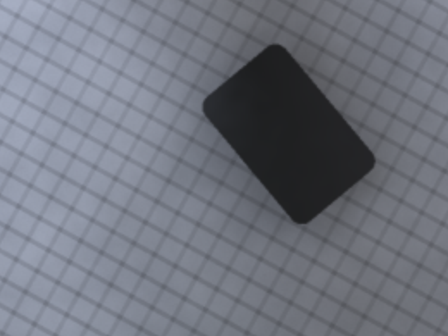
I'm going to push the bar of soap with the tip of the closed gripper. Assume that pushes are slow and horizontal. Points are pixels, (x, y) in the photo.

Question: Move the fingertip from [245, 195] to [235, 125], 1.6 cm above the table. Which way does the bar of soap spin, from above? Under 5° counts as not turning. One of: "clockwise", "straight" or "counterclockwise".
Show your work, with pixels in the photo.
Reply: In the photo, it goes mostly up.
The center of mass is at [289, 135].
The push's line passes left of the center of mass.
Pushing up, left of the center of mass, turns it clockwise.
Answer: clockwise
